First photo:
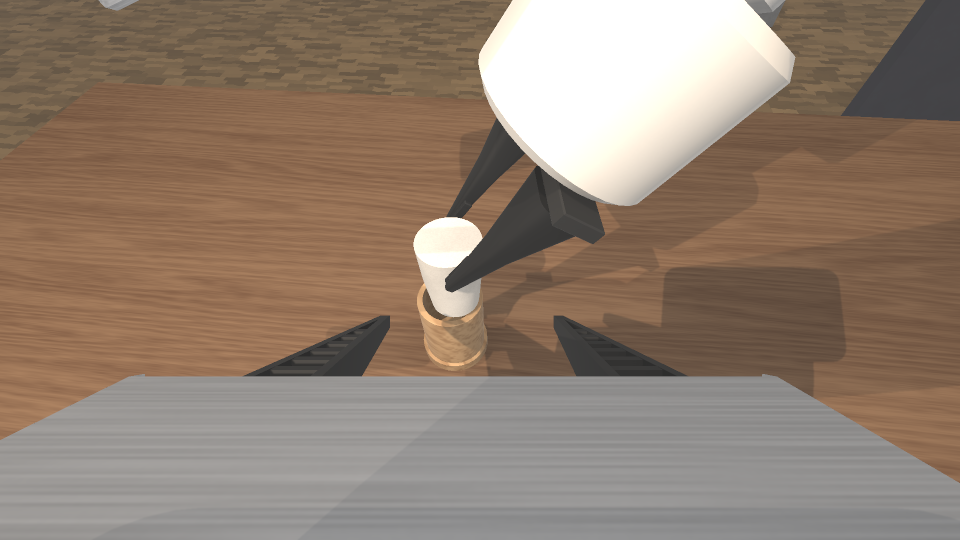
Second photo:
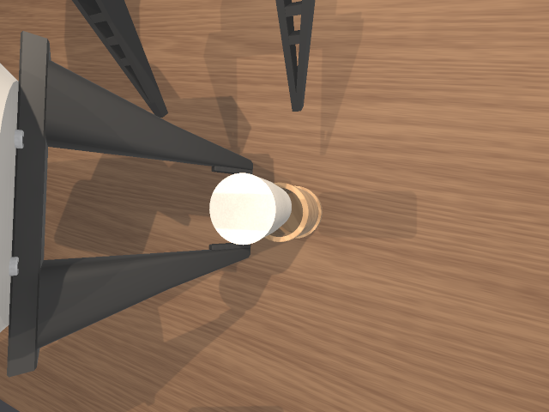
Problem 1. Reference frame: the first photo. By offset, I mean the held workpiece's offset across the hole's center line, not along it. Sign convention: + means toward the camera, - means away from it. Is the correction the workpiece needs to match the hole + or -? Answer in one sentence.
The correction is -.
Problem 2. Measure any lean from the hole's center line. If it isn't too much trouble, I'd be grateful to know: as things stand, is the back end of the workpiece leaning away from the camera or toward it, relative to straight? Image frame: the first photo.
Away
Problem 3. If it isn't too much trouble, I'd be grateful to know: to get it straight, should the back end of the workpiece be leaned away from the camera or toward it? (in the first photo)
Toward
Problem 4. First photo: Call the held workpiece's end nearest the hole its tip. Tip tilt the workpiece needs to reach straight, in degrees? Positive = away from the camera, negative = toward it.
+2°
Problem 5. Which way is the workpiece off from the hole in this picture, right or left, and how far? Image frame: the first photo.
Right, 3 mm
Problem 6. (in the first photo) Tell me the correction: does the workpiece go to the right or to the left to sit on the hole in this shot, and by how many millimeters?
To the left, 3 millimeters
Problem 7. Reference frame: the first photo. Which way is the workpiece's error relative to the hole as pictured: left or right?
Right
